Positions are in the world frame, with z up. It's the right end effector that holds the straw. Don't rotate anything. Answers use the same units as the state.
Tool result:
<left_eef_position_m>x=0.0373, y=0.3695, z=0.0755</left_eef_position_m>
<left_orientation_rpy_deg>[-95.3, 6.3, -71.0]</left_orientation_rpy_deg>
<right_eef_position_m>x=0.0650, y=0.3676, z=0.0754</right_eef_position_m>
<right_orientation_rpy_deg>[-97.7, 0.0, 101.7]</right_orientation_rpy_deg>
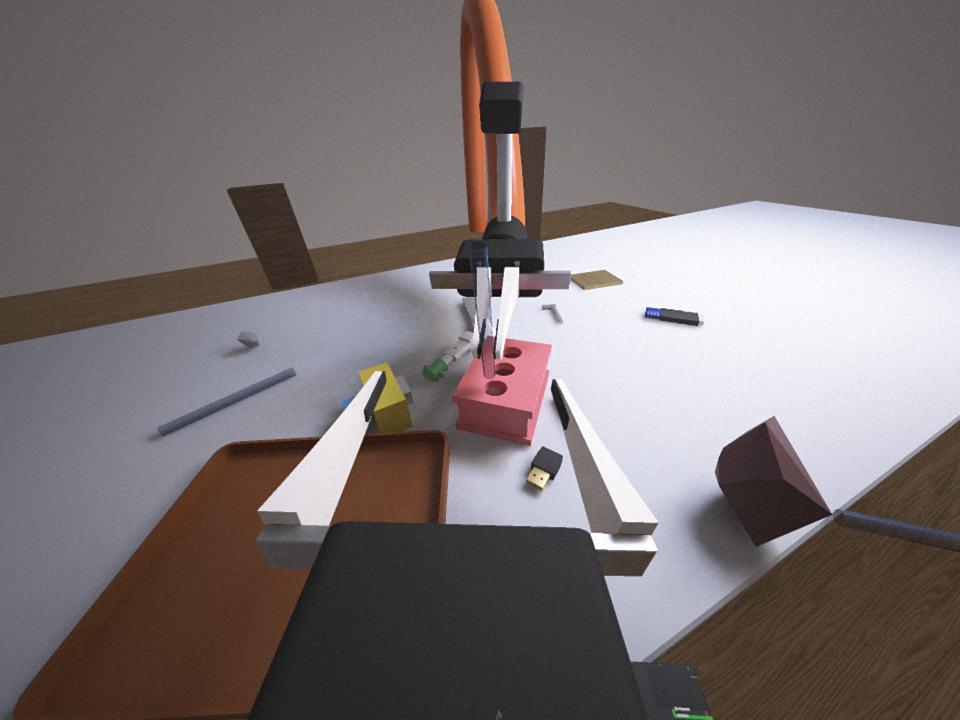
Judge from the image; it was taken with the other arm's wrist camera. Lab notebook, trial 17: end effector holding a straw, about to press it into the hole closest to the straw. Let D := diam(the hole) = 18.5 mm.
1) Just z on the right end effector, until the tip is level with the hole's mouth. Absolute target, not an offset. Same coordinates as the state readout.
x=0.0650, y=0.3676, z=0.0646

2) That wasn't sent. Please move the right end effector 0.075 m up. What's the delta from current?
x=0.0000, y=0.0000, z=0.0750
